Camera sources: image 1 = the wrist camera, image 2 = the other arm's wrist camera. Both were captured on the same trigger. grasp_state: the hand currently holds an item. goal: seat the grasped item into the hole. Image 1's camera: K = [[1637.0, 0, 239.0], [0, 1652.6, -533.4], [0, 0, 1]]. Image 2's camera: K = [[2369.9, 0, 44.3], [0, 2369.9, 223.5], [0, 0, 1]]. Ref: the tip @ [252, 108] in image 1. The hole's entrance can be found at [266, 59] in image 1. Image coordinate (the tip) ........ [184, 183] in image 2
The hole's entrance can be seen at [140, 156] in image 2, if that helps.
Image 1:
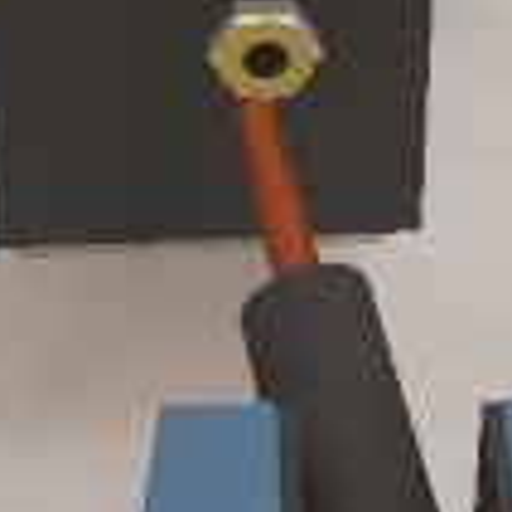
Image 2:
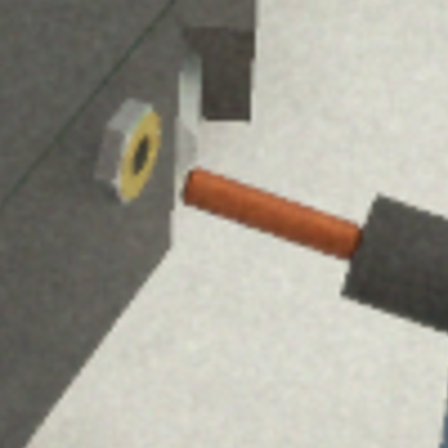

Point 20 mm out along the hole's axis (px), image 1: [281, 236]
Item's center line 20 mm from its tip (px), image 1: [311, 327]
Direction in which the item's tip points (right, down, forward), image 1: [-0.23, -0.54, 0.81]
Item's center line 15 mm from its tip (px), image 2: [329, 234]
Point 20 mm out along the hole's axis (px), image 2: [328, 213]
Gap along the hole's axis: 5.5 mm
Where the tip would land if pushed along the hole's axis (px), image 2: [133, 167]
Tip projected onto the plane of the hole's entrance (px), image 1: [249, 64]

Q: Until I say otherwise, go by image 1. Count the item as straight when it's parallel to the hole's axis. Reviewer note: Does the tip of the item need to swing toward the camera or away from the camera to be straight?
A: The tip needs to swing 13° away from the camera.

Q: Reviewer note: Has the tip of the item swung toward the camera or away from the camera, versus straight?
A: The tip has swung 13° toward the camera.

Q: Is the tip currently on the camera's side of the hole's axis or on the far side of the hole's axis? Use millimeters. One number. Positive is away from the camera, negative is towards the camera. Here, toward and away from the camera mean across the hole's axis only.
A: +0.4

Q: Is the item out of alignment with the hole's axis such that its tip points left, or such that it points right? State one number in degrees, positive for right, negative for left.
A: -10

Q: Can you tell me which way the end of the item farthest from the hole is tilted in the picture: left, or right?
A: Right

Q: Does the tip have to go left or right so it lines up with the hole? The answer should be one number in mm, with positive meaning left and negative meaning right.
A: -1.5

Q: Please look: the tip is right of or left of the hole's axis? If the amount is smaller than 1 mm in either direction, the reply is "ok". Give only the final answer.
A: Left

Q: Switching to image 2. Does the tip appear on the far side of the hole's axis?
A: No

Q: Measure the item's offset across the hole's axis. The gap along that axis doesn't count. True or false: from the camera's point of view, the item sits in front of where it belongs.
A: True

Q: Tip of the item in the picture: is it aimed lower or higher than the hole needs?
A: higher
